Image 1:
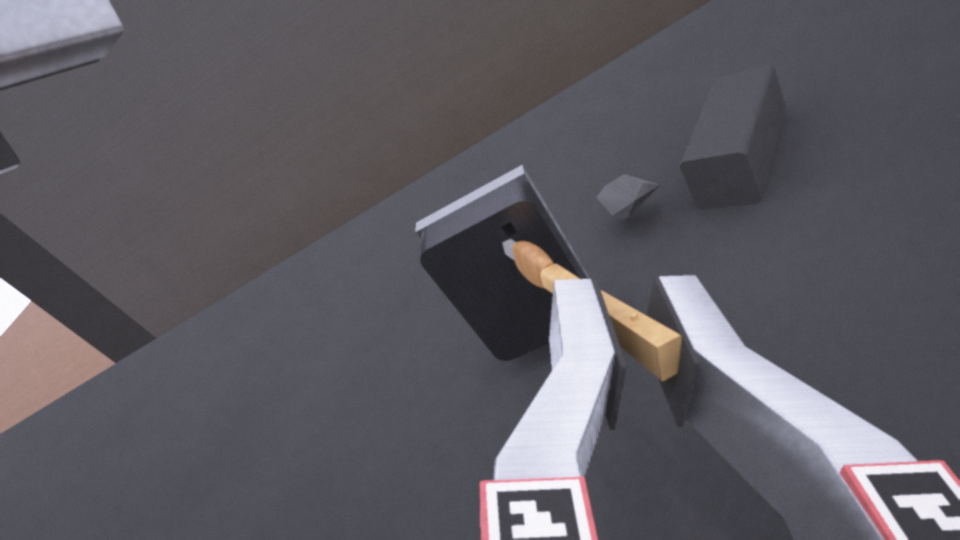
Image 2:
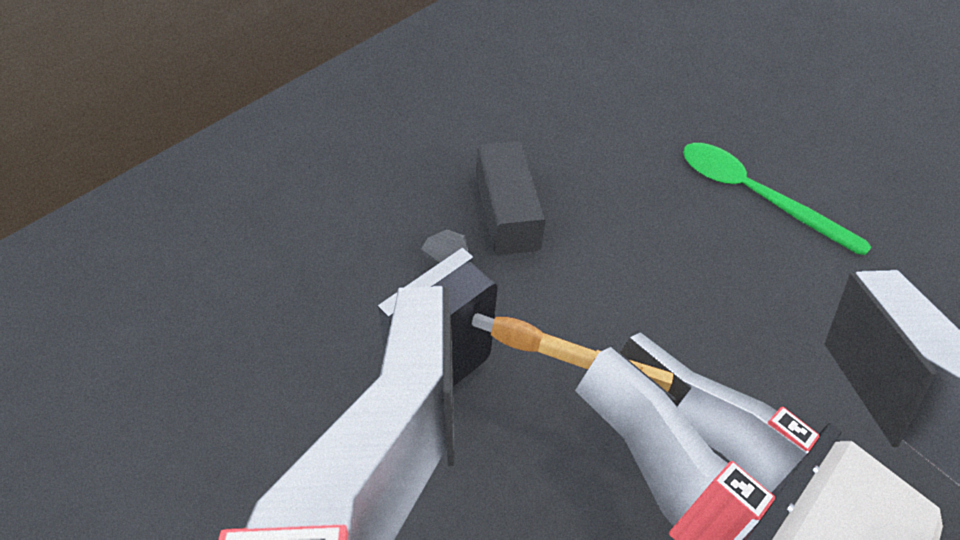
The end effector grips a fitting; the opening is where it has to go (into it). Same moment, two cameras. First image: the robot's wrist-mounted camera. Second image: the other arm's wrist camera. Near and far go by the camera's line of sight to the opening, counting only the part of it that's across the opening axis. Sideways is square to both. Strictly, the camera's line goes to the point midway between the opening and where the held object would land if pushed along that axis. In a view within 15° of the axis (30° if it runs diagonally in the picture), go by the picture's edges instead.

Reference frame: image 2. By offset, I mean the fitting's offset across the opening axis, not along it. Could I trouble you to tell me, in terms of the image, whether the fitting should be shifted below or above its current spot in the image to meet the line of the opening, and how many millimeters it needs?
Above, 4.7 mm

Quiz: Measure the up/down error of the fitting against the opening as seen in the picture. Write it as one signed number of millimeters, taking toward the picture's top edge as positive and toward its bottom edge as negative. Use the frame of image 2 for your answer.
-4.7 mm

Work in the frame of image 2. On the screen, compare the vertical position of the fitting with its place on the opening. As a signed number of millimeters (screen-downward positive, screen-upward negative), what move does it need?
-4.7 mm

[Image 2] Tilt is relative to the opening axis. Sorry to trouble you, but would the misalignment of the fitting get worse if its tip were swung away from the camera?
No

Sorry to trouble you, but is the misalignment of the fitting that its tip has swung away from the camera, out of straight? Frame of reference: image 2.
No

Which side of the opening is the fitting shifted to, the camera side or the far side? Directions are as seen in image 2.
The far side, 2.1 mm.

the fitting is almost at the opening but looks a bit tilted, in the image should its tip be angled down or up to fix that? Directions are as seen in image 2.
its tip should be angled up.
